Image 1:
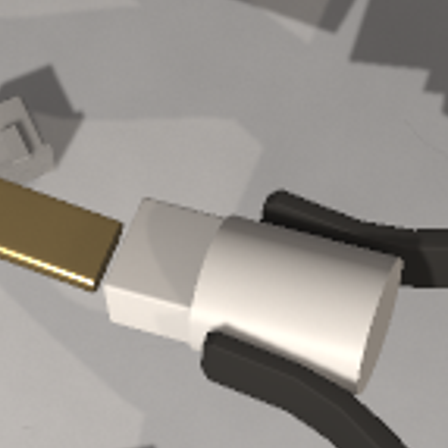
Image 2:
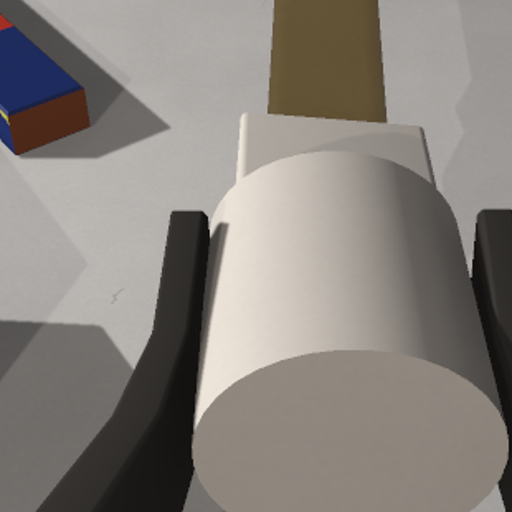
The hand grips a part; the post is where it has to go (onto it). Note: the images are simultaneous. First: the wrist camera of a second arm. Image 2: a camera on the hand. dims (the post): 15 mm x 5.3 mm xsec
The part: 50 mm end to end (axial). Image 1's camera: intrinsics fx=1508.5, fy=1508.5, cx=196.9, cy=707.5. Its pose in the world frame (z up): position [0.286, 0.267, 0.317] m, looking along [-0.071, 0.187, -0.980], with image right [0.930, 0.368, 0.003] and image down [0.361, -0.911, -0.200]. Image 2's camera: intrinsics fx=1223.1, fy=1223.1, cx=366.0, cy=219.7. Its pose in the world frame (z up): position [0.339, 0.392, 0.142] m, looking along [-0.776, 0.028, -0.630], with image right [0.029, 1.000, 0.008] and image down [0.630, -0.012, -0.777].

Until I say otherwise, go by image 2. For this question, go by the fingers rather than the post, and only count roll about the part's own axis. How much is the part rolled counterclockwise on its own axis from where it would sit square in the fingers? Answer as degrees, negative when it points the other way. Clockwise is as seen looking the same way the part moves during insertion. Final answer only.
-7
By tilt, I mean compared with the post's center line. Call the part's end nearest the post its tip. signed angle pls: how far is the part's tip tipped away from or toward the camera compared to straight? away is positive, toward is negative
+7°
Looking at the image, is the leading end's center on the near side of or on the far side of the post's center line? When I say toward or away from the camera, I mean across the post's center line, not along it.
Near side
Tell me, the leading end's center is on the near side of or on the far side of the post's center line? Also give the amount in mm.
Near side, 1.8 mm
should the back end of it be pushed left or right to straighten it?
left
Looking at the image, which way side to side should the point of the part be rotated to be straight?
Right
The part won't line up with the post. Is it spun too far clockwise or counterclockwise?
It's spun 7° too far clockwise.
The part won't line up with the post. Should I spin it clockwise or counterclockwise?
Spin it 7° counterclockwise.
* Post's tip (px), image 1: [108, 257]
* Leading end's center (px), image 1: [126, 259]
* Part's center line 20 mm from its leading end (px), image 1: [226, 286]
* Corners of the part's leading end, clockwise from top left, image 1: [143, 194], [149, 234], [109, 323], [102, 286]
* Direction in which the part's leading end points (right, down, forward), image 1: [-0.94, -0.30, 0.18]
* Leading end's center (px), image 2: [328, 161]
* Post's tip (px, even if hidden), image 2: [327, 154]
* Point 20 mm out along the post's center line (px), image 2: [328, 263]
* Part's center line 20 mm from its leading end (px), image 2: [336, 256]
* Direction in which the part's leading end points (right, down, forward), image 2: [-0.07, -0.53, 0.84]
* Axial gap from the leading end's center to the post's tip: 3.8 mm
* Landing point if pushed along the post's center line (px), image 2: [328, 142]
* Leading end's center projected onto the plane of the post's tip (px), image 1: [107, 252]
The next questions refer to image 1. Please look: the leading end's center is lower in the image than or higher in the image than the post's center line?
Higher
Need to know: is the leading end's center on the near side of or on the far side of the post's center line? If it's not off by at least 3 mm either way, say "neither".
neither
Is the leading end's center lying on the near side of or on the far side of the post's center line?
Near side
